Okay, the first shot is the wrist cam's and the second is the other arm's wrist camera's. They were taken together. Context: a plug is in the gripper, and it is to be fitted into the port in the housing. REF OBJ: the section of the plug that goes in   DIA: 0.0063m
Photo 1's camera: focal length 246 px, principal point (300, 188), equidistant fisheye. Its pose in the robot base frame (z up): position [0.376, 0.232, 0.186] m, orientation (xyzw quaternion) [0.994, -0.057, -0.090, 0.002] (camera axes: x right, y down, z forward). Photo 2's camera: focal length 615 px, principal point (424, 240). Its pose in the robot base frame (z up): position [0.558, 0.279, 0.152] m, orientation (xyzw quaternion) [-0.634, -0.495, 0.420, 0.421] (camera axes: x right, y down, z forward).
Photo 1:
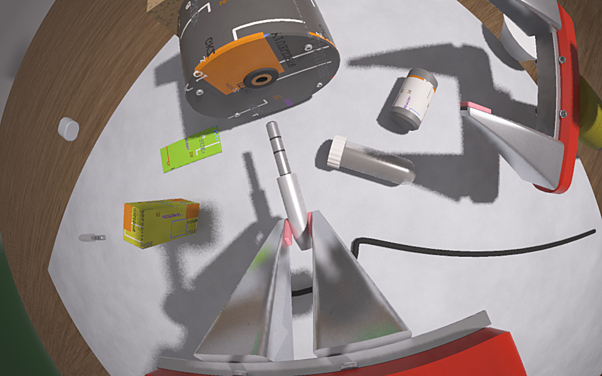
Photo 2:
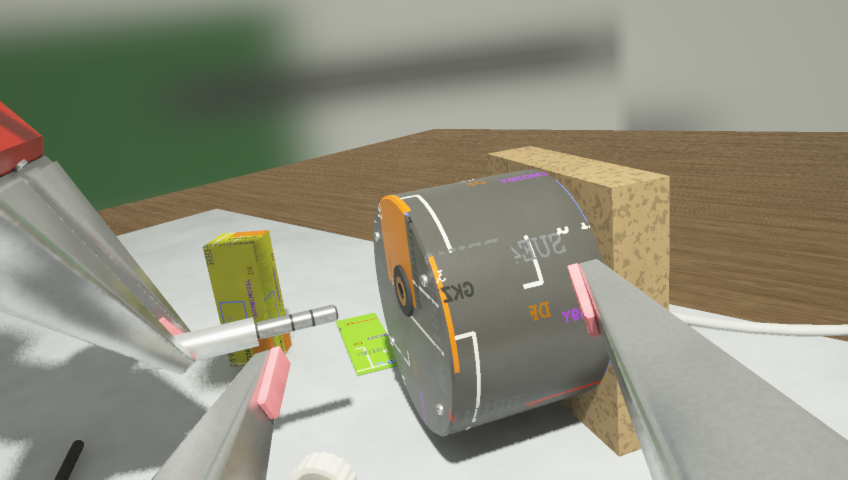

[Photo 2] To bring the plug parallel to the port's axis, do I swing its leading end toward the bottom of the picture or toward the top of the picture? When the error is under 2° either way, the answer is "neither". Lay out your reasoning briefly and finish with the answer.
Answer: Leading end at (337, 312)
50 mm back along its center line: (198, 345)
If it were straight, that would be at (198, 345)
The difference has a component of 0.0 px toward the top of the picture
At about 2.85 px/mm, that's 0.0 / 2.85 = 0.0 mm
Its rear end leans asin(0.0 / 50) = 0° that way
Answer: neither
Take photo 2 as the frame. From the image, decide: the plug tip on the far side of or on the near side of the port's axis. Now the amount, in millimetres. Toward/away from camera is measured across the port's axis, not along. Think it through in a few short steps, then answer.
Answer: Photo 2: leading end at (337, 312), port at (401, 291)
Photo 1: leading end at (270, 122), port at (261, 79)
Let g be the gap along the axis, d the offset away from photo 2's camera, and s the offset downward in photo 2
s ≈ 2.1 mm
In photo 2 it looks 25.1 mm out along the axis: 0.97 g + 0.23 d = 25.1
In photo 1 it looks -1.4 mm across the axis (right is positive): -0.82 d + 0.57 s = -1.4
Solving: g = 25.1 mm, d = 3.2 mm
Answer: 3.2 mm to the far side
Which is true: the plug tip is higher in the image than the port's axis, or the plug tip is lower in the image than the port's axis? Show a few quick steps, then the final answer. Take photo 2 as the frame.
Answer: Leading end at (337, 312), port at (401, 291)
Gap along the axis ≈ 25.1 mm
Pushed straight in, it lands at (400, 296)
Its miss has a component of 5.4 px toward the bottom of the picture
Scale that way ≈ 2.61 px/mm
Offset = 5.4 / 2.61 = 2.1 mm
Answer: lower
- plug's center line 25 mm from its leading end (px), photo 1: (283, 166)
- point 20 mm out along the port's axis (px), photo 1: (270, 111)
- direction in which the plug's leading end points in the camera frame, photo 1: [-0.28, -0.96, 0.04]
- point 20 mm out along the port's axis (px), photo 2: (350, 303)
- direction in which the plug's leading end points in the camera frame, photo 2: [0.94, -0.20, 0.28]
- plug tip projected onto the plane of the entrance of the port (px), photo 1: (260, 83)
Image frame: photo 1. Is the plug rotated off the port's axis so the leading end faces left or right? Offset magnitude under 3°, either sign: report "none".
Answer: none
